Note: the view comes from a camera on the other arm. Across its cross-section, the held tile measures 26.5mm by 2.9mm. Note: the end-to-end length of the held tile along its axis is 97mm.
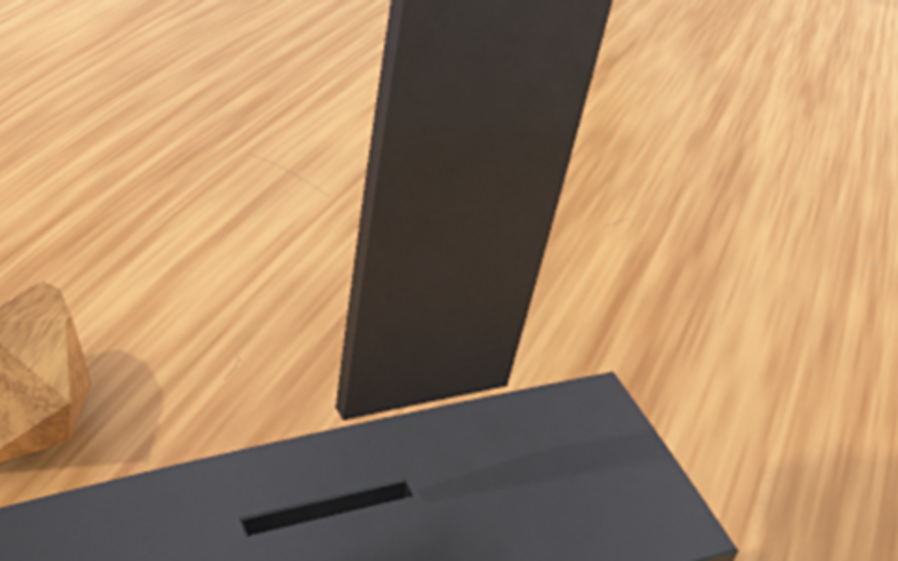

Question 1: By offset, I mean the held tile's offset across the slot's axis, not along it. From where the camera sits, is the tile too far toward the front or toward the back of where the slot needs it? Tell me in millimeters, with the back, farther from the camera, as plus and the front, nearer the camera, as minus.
+5 mm

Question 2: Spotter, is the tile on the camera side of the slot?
No

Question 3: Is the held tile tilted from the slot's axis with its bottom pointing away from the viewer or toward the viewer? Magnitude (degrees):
2 deg toward

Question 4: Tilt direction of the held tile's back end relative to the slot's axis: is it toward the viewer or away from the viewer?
away

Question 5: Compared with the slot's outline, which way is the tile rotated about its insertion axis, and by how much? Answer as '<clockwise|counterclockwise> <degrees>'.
counterclockwise 4

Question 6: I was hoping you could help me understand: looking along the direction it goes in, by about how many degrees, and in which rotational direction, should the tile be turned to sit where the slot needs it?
4° clockwise

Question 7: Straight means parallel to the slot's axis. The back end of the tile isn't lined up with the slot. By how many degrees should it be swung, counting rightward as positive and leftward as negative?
-4°

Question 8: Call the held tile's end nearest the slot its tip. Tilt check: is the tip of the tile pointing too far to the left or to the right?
left

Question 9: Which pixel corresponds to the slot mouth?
(328, 506)

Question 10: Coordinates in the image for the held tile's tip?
(423, 397)

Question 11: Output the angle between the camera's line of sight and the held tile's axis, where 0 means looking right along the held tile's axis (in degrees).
49

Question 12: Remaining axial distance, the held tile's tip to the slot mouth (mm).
20 mm

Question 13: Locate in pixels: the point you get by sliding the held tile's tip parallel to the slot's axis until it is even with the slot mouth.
(413, 487)
